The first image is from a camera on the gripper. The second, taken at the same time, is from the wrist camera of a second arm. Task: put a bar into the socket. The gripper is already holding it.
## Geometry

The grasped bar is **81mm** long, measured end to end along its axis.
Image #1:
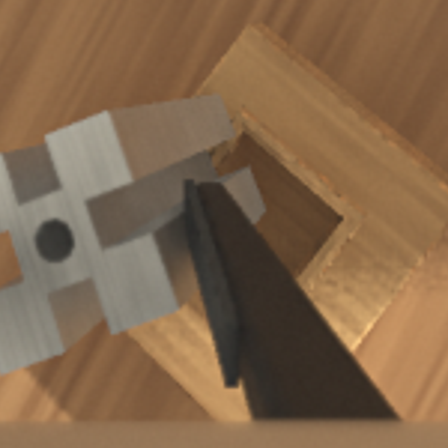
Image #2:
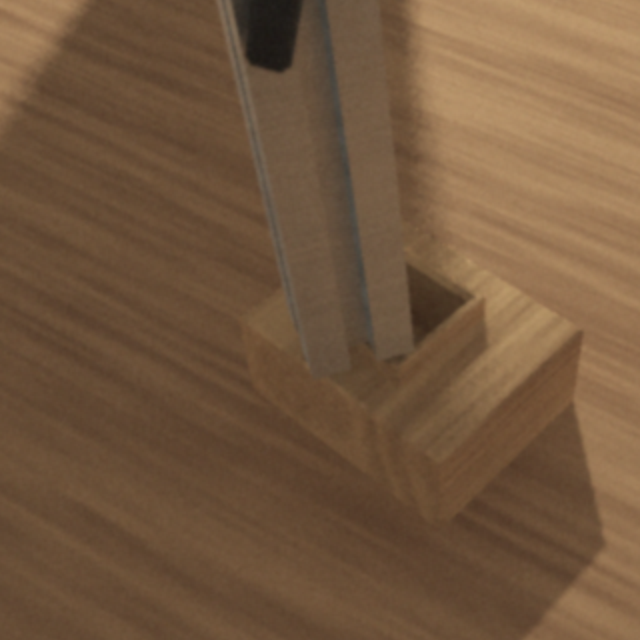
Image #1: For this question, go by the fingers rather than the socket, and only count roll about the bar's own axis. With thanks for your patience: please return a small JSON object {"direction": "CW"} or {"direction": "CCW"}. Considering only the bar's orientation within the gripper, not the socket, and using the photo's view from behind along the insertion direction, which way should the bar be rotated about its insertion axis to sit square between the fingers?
{"direction": "CW"}
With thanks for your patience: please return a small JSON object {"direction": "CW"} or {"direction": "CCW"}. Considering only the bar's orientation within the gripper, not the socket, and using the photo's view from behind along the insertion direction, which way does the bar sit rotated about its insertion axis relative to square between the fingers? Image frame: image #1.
{"direction": "CCW"}
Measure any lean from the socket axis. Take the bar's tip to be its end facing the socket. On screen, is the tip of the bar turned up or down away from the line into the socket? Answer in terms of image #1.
down
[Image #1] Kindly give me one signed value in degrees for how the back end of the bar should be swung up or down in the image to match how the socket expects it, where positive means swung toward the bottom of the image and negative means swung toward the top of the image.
+3°
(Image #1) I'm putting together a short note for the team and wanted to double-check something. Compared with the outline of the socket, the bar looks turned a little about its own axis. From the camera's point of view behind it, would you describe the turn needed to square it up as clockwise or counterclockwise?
Counterclockwise
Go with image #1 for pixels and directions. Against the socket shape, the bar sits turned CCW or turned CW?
CW
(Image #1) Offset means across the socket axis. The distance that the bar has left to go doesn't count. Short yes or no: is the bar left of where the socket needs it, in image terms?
Yes
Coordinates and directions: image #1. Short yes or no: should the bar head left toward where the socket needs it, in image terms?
No
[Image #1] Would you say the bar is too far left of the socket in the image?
Yes
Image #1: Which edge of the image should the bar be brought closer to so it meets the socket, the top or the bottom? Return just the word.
bottom
